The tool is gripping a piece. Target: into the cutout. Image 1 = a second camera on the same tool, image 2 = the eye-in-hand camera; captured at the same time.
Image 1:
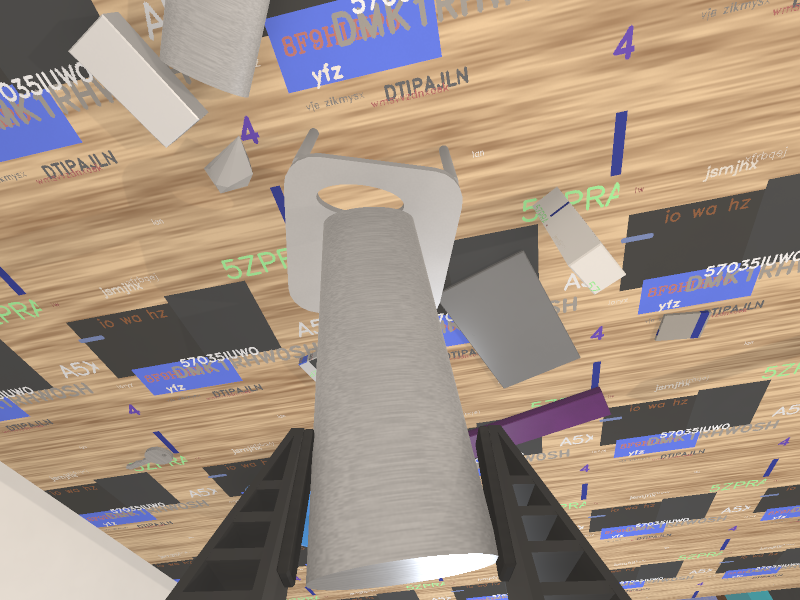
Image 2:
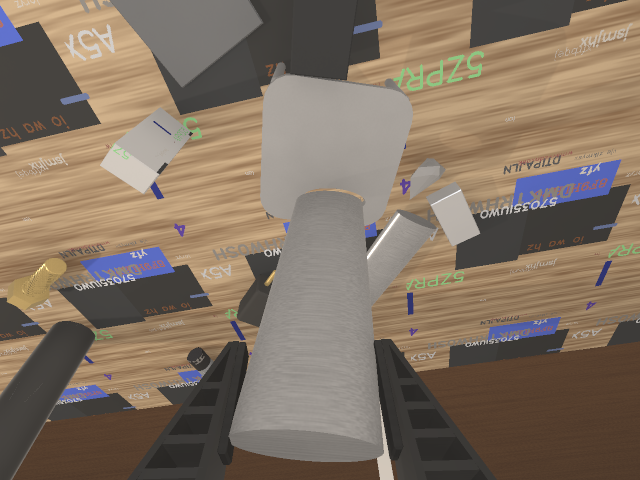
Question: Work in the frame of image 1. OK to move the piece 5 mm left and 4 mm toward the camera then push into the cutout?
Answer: No. Swing the piece's back end 6° left and 3° toward the camera, pivoting on its leading end. Twist it 7° clockwise, as seen from its back end. Then make that move, and guide it straight in.
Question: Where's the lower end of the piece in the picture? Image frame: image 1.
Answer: (369, 222)
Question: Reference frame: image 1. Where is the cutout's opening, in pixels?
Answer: (360, 201)
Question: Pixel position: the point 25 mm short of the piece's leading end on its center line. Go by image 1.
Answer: (372, 257)
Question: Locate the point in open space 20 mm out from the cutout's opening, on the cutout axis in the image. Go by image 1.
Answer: (357, 223)
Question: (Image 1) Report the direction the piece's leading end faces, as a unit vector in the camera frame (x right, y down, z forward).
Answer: [-0.13, -0.66, 0.74]
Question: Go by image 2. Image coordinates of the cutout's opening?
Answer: (334, 199)
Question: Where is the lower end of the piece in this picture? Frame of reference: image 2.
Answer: (329, 202)
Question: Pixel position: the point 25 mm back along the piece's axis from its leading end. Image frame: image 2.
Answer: (326, 225)
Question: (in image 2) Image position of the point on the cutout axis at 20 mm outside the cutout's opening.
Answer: (336, 218)
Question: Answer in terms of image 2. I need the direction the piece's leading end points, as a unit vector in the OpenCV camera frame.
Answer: [0.07, -0.55, 0.83]
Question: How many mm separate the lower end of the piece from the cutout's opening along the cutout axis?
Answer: 11 mm
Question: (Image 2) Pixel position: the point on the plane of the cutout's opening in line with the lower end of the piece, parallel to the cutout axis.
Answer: (328, 193)
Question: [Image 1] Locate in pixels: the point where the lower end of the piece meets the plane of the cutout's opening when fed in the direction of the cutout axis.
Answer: (370, 211)
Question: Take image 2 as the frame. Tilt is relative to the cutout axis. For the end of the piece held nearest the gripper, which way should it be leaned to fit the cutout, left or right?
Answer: right
